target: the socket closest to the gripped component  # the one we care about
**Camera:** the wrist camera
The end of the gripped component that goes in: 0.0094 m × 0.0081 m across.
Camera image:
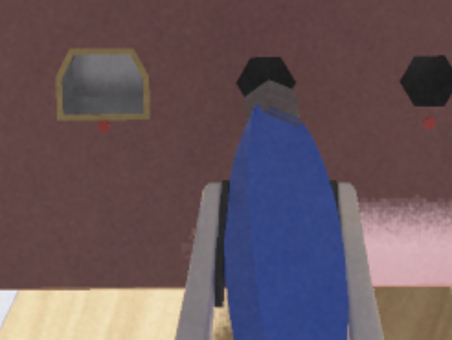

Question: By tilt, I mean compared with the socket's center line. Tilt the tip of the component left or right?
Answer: Right

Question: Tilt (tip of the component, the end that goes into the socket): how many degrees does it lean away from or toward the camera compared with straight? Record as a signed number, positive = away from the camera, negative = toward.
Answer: -2.4°

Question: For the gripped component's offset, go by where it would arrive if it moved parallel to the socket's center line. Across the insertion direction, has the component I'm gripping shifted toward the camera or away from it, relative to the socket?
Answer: It has shifted away from the camera.

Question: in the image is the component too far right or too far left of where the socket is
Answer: too far right

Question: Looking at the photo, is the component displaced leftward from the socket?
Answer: No

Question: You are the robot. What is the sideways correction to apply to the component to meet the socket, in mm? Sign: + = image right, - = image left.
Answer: -1 mm
